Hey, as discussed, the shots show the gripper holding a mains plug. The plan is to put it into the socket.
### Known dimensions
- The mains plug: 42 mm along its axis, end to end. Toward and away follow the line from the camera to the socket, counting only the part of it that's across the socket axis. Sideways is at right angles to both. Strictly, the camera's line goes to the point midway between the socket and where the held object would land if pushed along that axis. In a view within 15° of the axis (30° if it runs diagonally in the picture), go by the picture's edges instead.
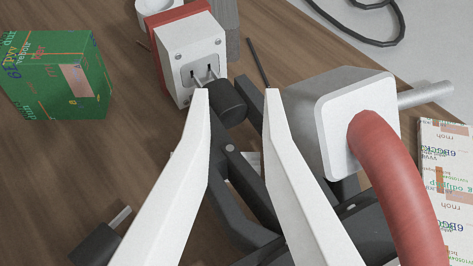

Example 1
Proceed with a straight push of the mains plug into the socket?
Yes. It's lined up and straight, so guide it straight in.

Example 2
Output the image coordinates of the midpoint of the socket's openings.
[200, 70]

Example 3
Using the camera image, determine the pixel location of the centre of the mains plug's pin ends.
[202, 74]

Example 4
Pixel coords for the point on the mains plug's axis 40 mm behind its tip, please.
[231, 115]

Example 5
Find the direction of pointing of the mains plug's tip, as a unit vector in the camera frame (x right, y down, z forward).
[-0.48, -0.71, 0.52]

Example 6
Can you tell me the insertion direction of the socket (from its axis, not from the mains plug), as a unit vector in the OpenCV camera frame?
[-0.48, -0.71, 0.52]

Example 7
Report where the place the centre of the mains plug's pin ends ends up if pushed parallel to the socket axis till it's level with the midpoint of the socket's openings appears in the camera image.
[200, 70]
